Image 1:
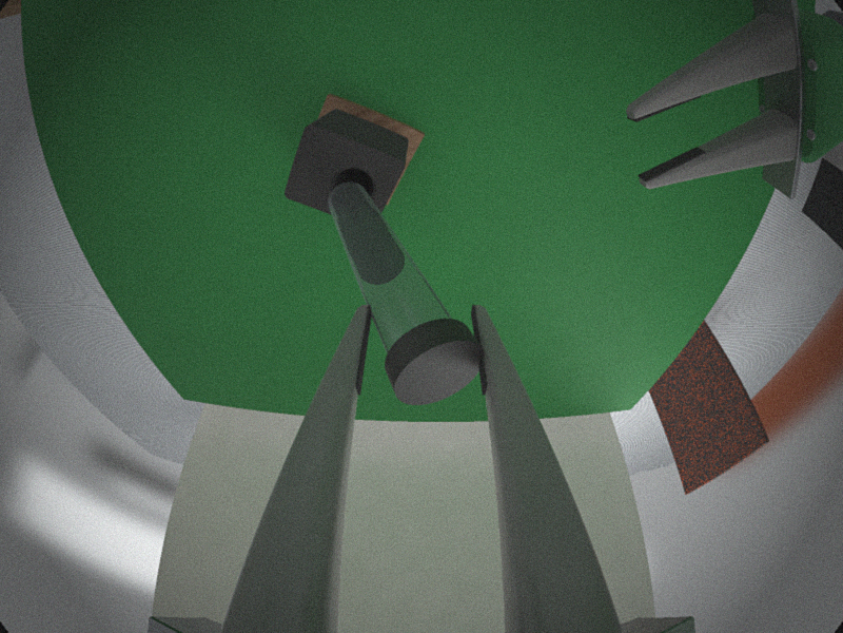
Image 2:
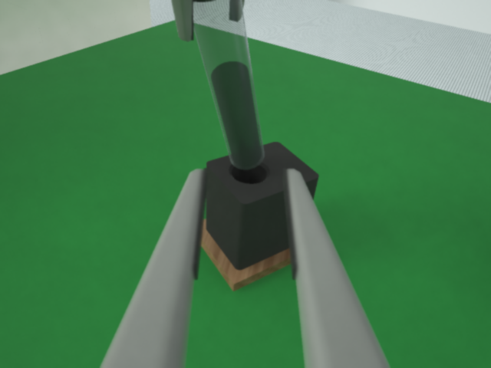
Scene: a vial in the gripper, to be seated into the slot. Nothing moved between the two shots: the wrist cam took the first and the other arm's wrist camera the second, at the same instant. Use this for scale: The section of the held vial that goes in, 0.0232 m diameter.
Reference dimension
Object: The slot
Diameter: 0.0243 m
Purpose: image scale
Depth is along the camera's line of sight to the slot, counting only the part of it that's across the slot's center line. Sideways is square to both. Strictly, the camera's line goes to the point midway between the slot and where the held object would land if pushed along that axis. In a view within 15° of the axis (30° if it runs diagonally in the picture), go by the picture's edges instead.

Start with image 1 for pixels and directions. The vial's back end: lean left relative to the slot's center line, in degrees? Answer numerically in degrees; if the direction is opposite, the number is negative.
-19
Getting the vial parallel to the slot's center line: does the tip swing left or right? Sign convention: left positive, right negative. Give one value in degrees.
-19
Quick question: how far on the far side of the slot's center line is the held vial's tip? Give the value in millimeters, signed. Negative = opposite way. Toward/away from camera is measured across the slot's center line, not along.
+4
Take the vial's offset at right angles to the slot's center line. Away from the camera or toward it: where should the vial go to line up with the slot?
Toward it
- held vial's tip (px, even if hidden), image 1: (347, 200)
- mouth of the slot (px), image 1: (353, 188)
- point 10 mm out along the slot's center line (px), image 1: (349, 194)
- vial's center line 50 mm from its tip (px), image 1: (368, 240)
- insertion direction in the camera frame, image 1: [0.00, -0.70, 0.71]
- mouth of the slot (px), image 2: (249, 170)
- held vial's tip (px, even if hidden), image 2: (247, 156)
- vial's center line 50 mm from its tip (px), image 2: (235, 102)
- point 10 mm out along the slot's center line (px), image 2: (250, 158)
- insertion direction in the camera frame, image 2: [-0.07, 0.78, 0.62]
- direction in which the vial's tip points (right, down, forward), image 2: [0.13, 0.54, 0.83]
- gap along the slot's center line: 10 mm
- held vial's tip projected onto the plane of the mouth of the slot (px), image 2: (246, 167)
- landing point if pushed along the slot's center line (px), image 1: (350, 193)
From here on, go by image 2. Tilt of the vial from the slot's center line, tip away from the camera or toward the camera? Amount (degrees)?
away, 20°
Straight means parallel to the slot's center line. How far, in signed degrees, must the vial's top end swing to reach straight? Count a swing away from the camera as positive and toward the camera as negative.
+20°
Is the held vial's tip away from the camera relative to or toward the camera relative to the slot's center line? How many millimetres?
away, 3 mm
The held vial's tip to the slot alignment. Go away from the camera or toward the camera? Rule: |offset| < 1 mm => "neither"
toward
